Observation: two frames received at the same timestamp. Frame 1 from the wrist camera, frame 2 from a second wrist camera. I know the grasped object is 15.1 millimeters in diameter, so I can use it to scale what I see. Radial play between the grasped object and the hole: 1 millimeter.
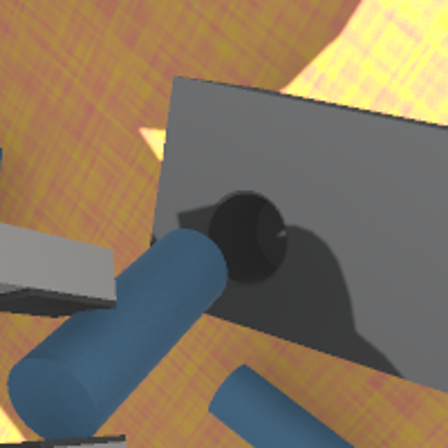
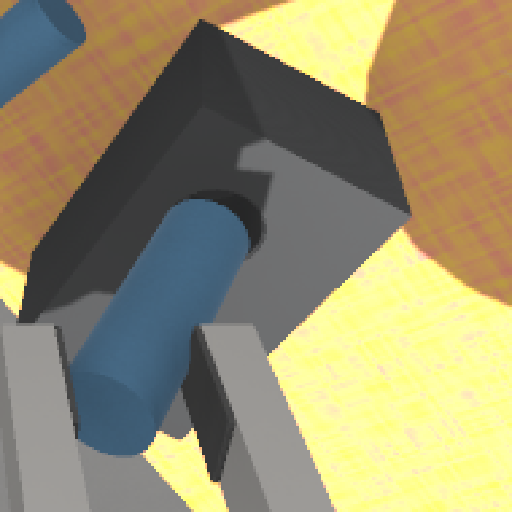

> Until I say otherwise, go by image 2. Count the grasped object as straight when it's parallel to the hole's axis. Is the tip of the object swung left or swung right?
It's swung right.
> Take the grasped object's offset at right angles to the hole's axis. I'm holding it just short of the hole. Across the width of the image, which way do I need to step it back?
To the right.
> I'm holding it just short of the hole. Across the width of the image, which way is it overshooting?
To the left.
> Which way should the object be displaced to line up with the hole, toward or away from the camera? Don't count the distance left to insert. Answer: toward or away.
away
